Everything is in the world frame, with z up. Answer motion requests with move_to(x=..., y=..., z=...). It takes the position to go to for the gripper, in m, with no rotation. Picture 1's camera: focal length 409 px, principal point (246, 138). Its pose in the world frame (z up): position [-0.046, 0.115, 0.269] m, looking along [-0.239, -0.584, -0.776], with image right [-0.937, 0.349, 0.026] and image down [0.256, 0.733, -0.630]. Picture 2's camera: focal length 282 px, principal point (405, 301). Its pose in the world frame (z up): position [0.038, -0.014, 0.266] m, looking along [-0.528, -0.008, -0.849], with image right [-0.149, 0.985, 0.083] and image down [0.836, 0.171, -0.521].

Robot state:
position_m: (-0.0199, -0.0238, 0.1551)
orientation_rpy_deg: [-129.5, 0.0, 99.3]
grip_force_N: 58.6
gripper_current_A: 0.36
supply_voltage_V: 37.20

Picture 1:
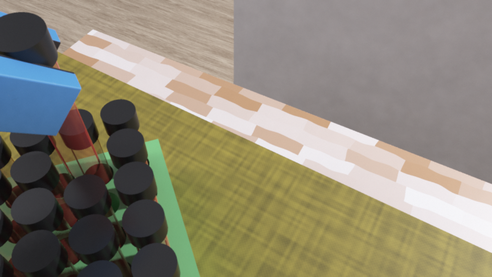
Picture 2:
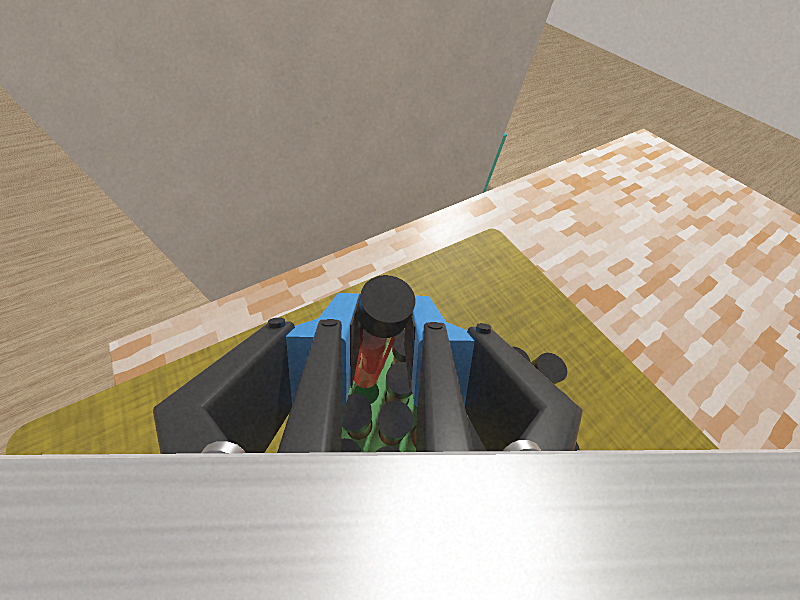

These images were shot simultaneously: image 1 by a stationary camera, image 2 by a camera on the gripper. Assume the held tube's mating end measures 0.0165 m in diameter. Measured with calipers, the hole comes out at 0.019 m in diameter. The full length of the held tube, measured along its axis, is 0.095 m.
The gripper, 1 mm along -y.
move_to(x=-0.0199, y=-0.0248, z=0.1551)
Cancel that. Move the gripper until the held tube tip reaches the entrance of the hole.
move_to(x=-0.0198, y=-0.0247, z=0.1116)
